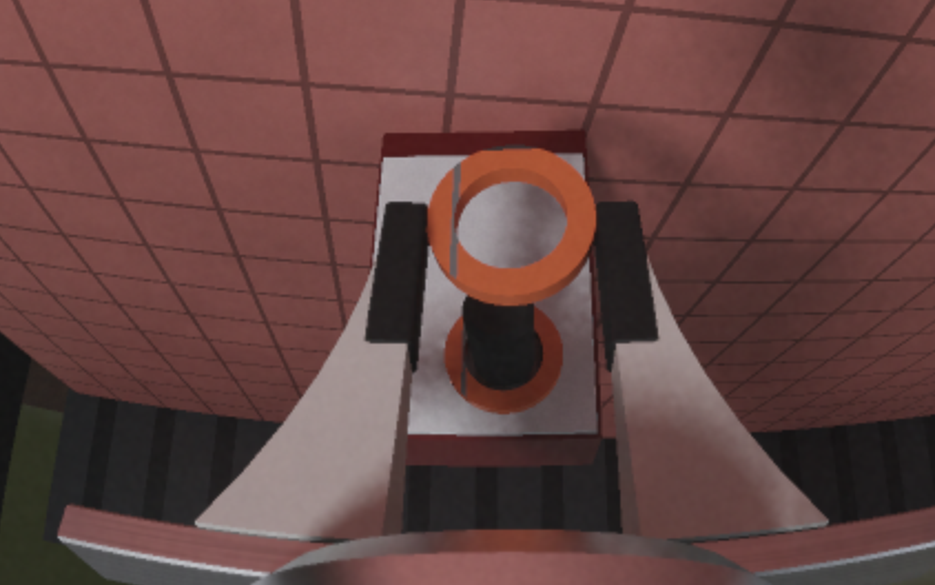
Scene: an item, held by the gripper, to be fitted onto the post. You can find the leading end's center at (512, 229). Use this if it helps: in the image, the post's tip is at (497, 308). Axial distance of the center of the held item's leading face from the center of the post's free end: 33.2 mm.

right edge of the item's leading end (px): (594, 219)
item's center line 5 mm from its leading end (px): (510, 217)
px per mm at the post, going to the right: 4.5
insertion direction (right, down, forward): [0.04, 0.60, 0.80]
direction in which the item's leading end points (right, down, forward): [0.08, 0.60, 0.80]
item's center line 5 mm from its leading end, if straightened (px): (511, 217)
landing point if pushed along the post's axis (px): (516, 295)
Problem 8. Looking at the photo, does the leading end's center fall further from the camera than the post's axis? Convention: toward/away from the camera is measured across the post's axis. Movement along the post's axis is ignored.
yes
